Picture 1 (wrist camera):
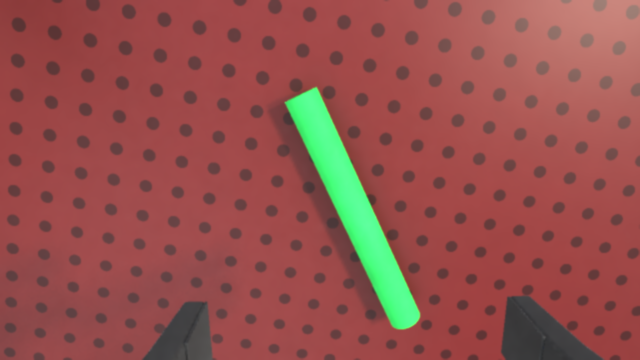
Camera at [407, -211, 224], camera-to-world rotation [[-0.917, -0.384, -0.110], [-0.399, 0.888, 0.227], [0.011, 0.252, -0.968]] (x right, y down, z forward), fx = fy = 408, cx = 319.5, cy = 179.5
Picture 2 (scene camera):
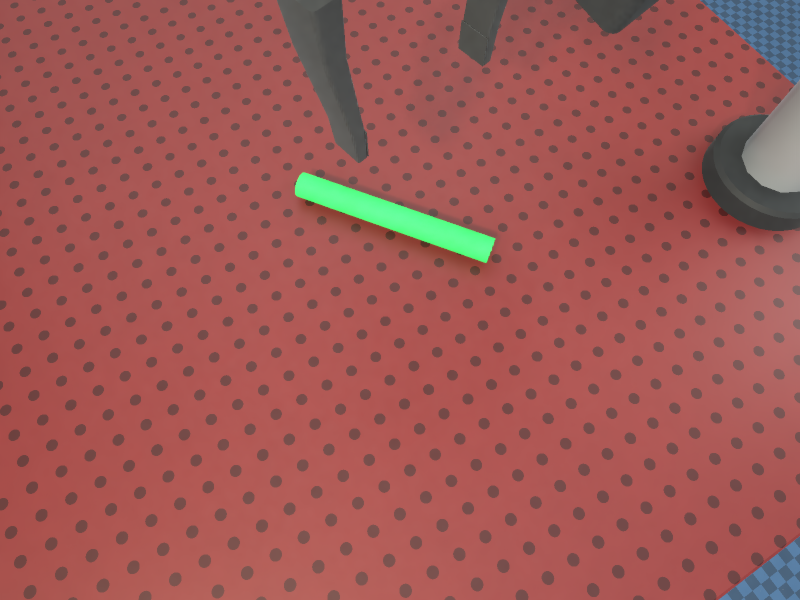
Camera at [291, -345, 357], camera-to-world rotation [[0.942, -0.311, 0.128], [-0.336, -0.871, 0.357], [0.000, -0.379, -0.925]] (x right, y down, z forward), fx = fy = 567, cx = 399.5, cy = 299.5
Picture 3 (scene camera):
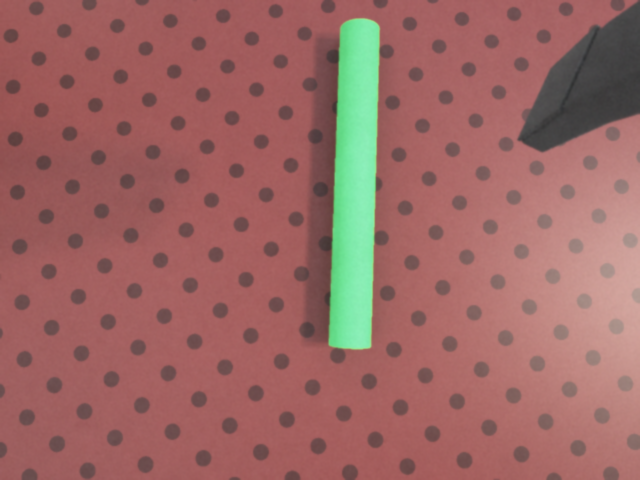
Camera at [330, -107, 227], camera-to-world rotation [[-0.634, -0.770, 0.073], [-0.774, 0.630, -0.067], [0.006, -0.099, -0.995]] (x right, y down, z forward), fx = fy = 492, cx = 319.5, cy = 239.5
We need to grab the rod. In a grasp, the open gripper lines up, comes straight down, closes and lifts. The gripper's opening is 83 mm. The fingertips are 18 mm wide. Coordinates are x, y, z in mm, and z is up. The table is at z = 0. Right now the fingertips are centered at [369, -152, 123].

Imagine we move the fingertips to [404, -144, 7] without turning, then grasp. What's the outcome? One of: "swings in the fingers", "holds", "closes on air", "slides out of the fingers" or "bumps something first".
bumps something first

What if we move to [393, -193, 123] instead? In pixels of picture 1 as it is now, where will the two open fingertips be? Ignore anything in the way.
[173, 164] and [502, 159]

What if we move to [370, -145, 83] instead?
[228, 279] and [446, 275]
